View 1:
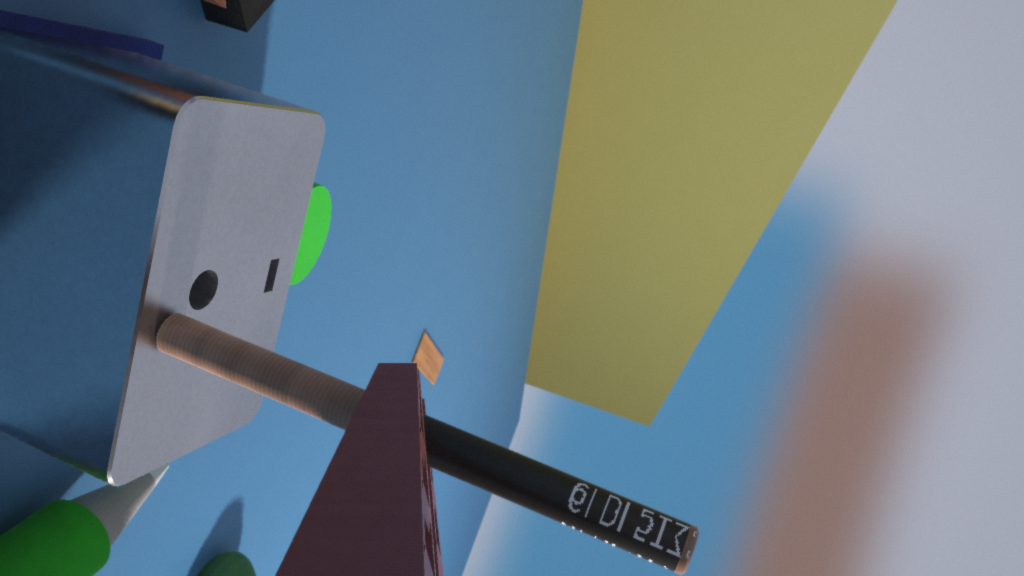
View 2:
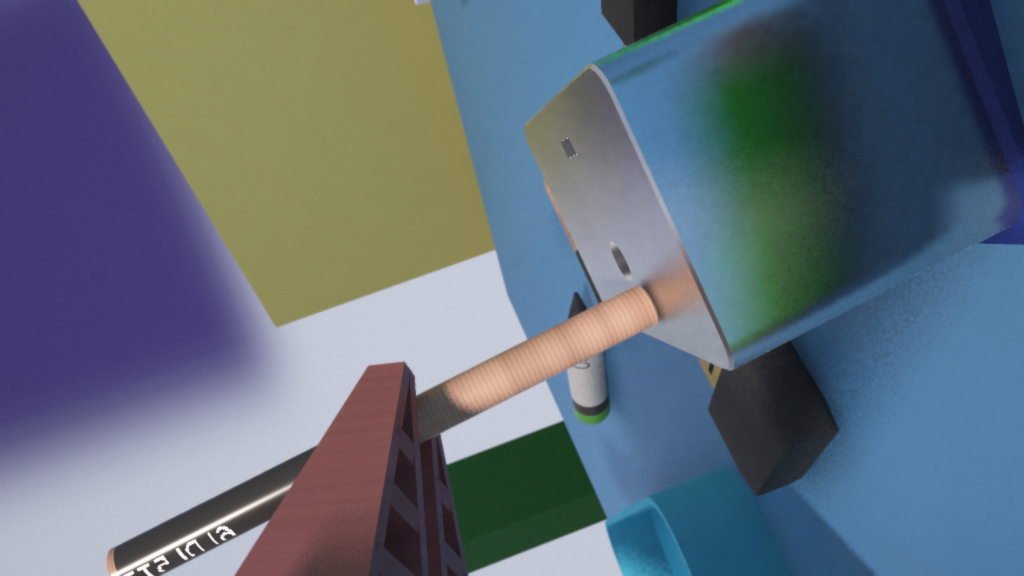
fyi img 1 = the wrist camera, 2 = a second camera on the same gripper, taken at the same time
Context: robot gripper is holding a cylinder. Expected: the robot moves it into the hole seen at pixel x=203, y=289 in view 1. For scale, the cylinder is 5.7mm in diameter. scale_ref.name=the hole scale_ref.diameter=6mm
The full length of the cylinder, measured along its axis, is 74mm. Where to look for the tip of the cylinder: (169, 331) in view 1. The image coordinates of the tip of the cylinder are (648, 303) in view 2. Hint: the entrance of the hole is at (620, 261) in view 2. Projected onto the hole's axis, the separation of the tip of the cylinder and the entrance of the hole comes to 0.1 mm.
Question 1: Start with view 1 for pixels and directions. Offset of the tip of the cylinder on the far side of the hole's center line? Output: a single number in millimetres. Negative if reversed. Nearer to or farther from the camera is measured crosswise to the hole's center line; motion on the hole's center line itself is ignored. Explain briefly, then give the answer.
View 1: tip at (169, 331), hole at (203, 289)
View 2: tip at (648, 303), hole at (620, 261)
Let g be the gap along the axis, d the offset away from view 1's camera, and s the offset downward in view 1
s ≈ 7.1 mm
In view 1 it looks -1.7 mm out along the axis: 0.84 g + 0.54 d - 0.02 s = -1.7
In view 2 it looks 6.4 mm across the axis (down is positive): -0.85 d + 0.53 s = 6.4
Solving: g = 0.1 mm, d = -3.1 mm
So: -3.1
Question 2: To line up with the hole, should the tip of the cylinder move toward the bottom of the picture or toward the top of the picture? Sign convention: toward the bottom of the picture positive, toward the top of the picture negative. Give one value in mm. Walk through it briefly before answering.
Tip at (169, 331), hole at (203, 289)
Gap along the axis ≈ 0.1 mm
Pushed straight in, it lands at (169, 331)
Its miss has a component of 51.7 px toward the bottom of the picture
Scale that way ≈ 7.3 px/mm
Offset = 51.7 / 7.3 = 7.1 mm
So: -7.1
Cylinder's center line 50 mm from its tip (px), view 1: (503, 472)
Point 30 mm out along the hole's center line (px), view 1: (389, 364)
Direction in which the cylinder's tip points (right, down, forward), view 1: [-0.91, -0.33, 0.24]
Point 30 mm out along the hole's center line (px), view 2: (420, 361)
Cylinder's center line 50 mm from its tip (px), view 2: (296, 481)
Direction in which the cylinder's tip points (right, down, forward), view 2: [0.89, -0.44, 0.08]
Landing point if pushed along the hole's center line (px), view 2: (649, 302)
